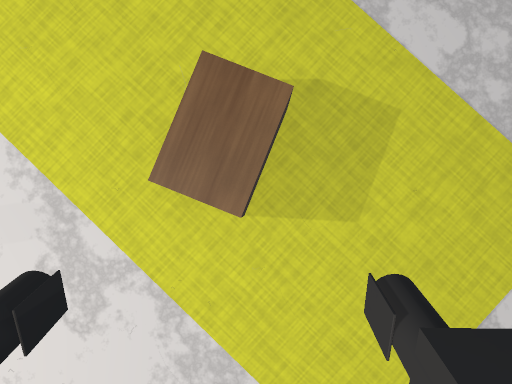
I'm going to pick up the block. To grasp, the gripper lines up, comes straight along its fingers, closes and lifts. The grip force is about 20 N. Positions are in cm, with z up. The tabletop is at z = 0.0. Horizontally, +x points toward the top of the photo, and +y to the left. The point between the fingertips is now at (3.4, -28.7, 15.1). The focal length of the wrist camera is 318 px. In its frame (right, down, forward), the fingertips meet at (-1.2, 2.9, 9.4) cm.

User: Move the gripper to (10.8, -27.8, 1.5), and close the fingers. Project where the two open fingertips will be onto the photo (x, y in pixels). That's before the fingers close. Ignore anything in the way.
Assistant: (168, 139) and (289, 140)

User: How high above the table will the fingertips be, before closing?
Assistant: 1.5 cm

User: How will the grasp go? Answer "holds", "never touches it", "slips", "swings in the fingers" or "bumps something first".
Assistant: holds

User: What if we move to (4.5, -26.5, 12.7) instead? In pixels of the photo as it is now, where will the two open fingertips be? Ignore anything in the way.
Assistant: (46, 242) and (284, 244)
